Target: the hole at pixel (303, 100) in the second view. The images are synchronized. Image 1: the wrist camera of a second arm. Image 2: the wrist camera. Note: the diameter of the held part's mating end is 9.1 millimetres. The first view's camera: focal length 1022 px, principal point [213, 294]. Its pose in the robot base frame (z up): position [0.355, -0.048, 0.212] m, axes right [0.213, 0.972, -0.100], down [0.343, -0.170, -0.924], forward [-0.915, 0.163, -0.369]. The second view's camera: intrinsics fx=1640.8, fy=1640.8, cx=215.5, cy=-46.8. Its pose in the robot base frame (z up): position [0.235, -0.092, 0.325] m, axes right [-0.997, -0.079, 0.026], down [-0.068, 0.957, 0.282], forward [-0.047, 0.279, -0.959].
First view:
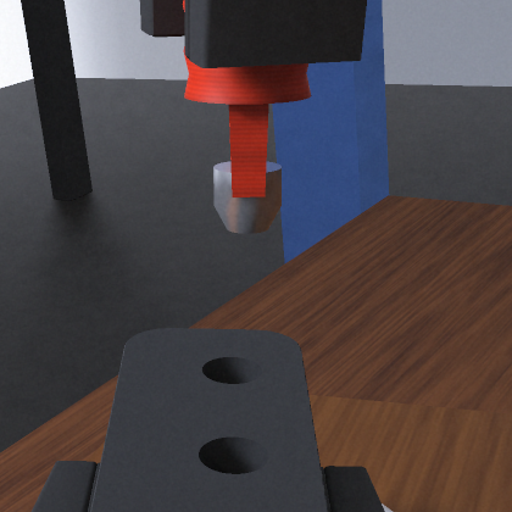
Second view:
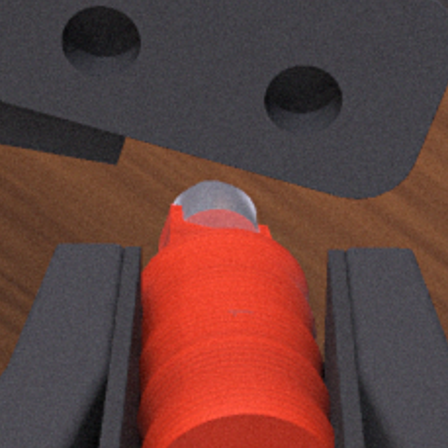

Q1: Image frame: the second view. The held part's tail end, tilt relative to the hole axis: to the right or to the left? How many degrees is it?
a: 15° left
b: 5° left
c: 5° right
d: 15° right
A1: c
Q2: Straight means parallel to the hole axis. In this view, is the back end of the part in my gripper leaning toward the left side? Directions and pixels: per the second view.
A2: No
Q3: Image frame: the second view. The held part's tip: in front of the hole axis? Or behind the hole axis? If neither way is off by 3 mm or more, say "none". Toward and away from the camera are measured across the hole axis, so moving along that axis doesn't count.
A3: none
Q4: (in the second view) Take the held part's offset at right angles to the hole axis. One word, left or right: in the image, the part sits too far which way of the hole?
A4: left
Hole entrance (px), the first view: [232, 370]
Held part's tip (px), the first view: [247, 228]
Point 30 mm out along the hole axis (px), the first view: [237, 183]
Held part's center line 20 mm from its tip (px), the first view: [247, 79]
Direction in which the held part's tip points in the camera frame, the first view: [0.01, 0.95, 0.31]
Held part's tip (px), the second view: [210, 204]
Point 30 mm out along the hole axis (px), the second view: [312, 237]
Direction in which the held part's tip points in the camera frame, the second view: [-0.06, -0.38, 0.92]
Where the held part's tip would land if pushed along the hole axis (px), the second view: [215, 85]
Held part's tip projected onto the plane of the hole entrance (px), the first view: [242, 402]
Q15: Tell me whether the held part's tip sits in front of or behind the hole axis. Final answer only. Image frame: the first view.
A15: In front
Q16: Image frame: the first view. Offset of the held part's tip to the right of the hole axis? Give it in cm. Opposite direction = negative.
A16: +0.2
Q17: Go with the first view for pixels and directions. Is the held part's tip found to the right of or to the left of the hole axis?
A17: Right
